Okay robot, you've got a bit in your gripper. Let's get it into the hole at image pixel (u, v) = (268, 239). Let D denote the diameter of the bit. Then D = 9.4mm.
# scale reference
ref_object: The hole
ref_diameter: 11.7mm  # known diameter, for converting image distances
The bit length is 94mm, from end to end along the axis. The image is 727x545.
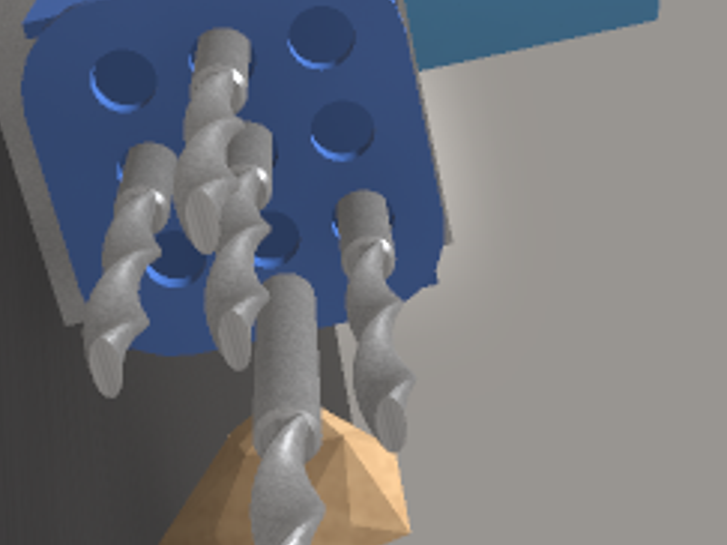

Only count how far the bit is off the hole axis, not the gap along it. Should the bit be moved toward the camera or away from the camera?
away from the camera

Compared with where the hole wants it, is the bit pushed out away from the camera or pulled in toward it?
Pulled in

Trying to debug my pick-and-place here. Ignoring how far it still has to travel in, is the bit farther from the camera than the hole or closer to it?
Closer

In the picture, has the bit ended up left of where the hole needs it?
No
